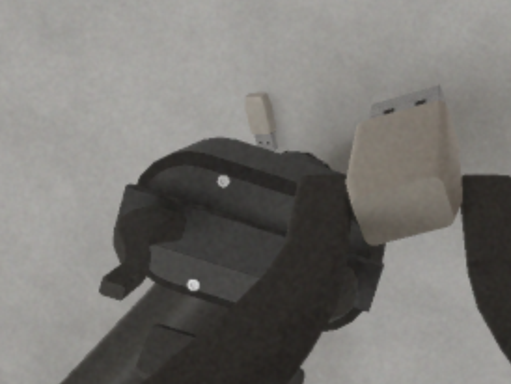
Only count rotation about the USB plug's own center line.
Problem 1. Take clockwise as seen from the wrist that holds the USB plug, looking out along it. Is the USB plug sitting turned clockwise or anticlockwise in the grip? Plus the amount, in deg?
Anticlockwise, 17°
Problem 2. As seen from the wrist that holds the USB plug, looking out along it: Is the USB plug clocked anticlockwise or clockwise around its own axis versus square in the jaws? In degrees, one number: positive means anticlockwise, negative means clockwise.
17
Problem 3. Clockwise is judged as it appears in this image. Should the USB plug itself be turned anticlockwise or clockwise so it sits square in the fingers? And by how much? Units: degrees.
Clockwise, 17°
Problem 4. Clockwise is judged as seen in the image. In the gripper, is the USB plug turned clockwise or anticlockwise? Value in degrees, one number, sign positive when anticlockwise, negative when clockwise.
17
